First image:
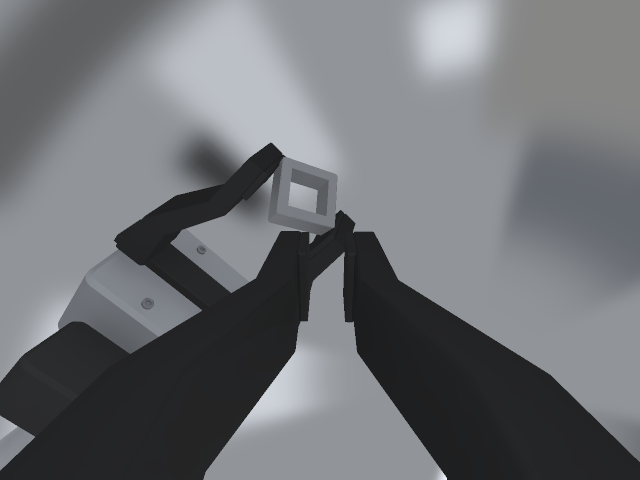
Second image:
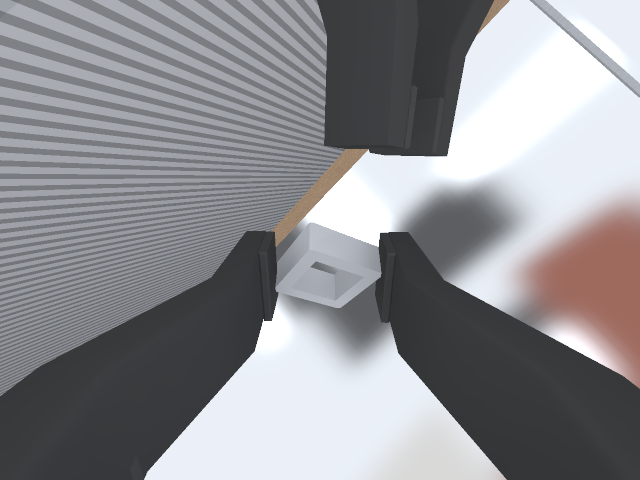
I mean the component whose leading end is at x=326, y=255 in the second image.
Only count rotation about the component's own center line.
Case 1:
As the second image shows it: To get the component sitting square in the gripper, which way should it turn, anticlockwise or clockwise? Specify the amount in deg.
Anticlockwise, 30°
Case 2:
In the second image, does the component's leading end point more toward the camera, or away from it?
Away
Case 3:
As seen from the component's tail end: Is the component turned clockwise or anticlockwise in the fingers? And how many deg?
Clockwise, 30°
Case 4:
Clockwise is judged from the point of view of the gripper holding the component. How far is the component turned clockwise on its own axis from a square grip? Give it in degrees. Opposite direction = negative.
30
